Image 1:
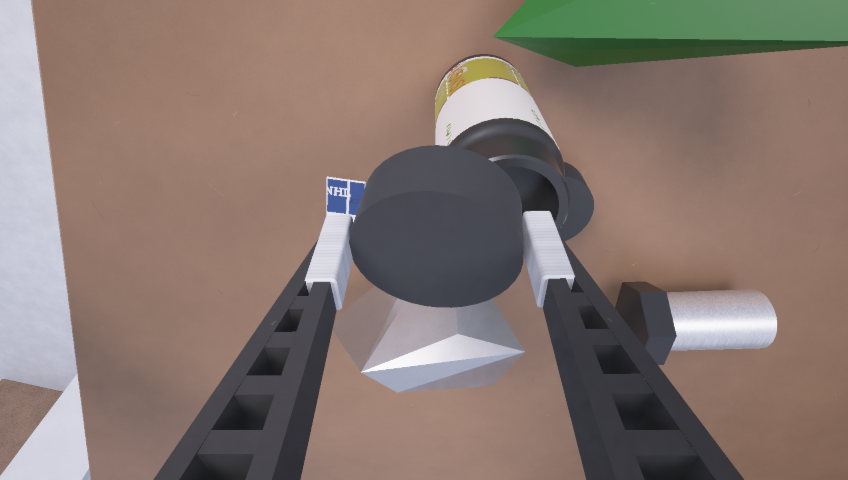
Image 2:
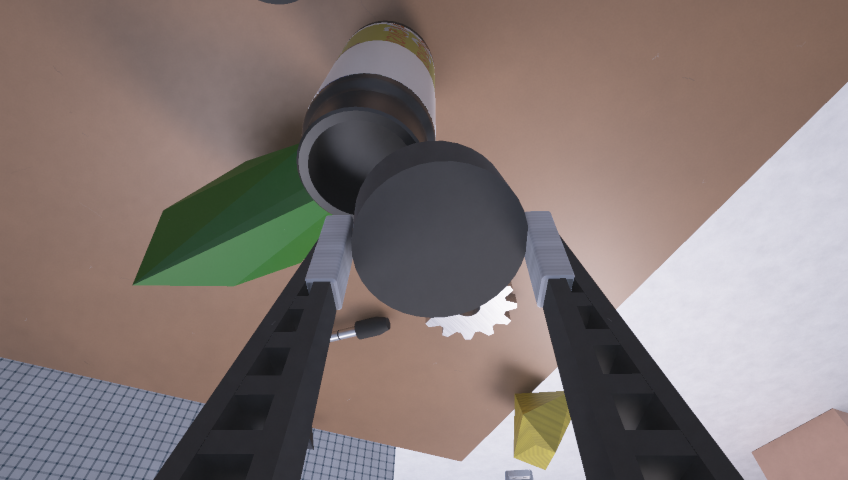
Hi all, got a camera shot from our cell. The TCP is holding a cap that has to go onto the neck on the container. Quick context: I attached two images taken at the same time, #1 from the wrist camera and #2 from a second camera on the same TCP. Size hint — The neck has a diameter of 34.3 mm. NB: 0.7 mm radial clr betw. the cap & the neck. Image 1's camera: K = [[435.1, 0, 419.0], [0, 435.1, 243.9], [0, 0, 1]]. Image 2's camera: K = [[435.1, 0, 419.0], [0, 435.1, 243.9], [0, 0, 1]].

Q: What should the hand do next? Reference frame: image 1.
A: Tilt the cap's rear end 8 deg to the right and 8 deg toward the viewer, pivoting on its leading end. Shift the cap 16.9 mm to the right and 10.5 mm away from the viewer. Then guide it straight on.
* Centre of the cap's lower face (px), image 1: [441, 210]
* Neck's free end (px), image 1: [507, 212]
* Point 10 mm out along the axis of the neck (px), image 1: [512, 233]
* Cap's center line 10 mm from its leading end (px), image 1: [437, 240]
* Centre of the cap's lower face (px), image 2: [433, 217]
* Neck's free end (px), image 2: [362, 172]
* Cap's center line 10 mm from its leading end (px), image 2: [437, 235]
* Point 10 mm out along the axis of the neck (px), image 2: [356, 192]
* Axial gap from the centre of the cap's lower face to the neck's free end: 10.3 mm
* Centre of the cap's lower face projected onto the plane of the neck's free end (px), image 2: [432, 195]
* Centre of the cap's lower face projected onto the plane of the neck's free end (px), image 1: [440, 189]
